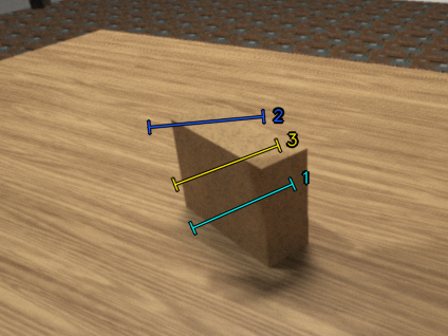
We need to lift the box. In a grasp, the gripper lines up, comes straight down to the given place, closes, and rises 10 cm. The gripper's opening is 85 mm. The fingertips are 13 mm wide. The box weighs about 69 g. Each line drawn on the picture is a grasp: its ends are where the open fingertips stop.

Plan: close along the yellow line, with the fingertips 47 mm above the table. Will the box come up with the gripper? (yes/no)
yes
